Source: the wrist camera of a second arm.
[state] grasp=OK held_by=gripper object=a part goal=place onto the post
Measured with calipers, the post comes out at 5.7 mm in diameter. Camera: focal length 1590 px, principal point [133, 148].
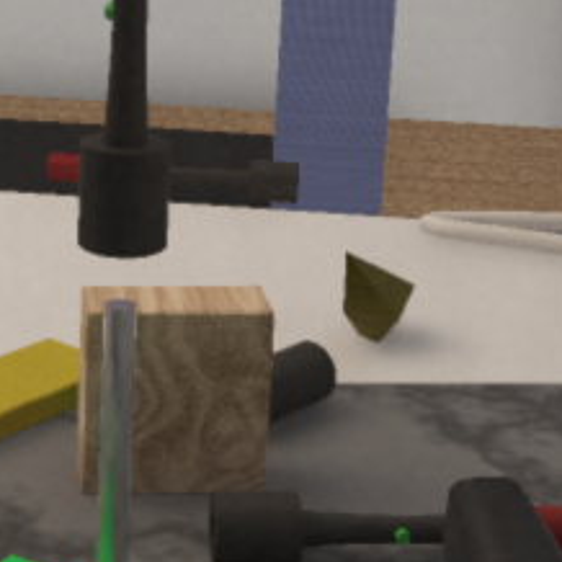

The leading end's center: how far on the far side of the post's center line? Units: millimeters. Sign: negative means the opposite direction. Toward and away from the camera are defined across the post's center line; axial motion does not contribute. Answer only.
-0.1

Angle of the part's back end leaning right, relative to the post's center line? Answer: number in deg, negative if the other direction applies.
0

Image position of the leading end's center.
[122, 245]

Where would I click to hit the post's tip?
[120, 304]

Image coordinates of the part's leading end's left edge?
[77, 243]

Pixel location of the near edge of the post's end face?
[120, 310]

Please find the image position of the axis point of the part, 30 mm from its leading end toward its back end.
[128, 74]

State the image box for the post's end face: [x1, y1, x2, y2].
[104, 298, 136, 310]

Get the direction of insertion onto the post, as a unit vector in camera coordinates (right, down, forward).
[-0.03, 0.97, 0.25]

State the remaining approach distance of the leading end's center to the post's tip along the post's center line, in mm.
10.9 mm

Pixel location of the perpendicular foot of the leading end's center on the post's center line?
[122, 244]

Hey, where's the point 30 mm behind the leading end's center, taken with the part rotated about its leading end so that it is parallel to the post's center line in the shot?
[127, 74]

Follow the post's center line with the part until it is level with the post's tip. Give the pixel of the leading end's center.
[120, 304]
